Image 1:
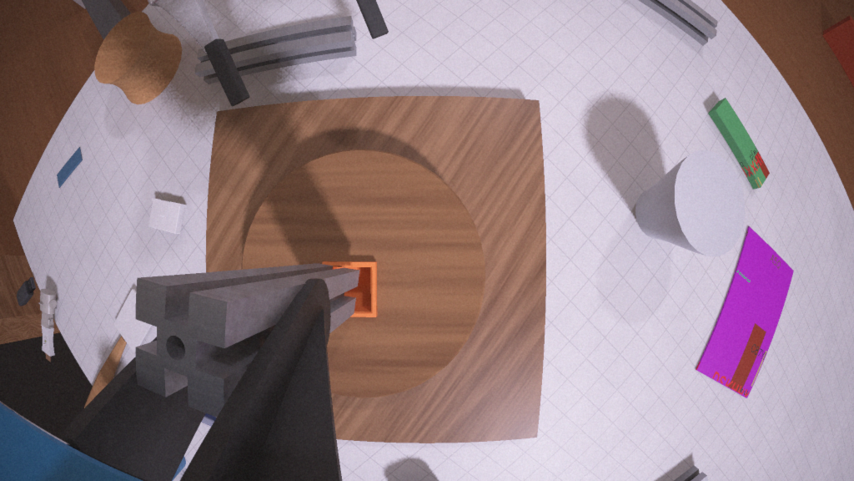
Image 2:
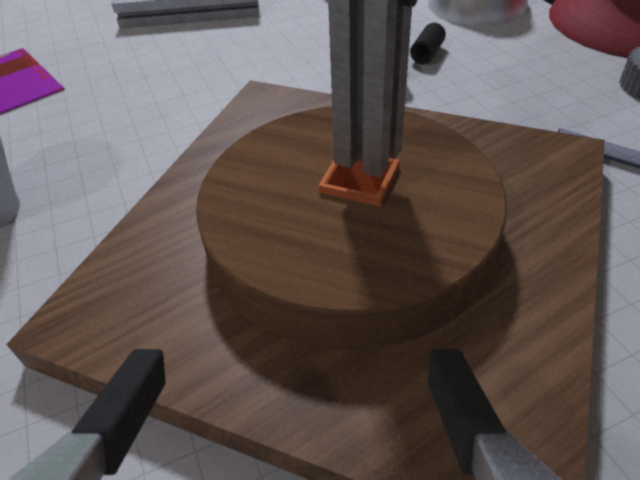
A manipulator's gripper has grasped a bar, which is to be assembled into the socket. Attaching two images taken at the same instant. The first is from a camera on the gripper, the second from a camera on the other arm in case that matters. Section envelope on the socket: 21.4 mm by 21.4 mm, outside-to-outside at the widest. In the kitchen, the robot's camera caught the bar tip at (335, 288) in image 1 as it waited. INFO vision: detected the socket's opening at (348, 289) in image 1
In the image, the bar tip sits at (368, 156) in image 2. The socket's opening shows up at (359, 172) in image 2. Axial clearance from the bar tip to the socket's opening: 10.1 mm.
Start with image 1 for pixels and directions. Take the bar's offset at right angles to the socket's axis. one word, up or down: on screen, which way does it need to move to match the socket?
down
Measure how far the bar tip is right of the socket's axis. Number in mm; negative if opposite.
-4
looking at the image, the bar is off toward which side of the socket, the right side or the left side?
the left side
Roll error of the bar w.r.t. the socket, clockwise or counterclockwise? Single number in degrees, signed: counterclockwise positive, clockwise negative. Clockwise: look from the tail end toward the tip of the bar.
-8
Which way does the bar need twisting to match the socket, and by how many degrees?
Counterclockwise, 8°
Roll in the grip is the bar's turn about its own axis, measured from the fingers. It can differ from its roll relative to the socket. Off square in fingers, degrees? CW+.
+8°
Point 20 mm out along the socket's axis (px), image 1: (338, 293)
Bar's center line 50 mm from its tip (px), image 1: (298, 302)
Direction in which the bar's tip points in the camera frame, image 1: [0.00, 0.03, 1.00]
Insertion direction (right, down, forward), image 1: [0.00, 0.03, 1.00]
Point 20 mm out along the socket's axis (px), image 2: (359, 131)
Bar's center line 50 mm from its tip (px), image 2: (370, 34)
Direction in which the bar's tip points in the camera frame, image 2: [0.05, 0.69, 0.72]
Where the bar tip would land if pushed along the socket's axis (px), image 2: (367, 176)
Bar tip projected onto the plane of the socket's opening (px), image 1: (340, 286)
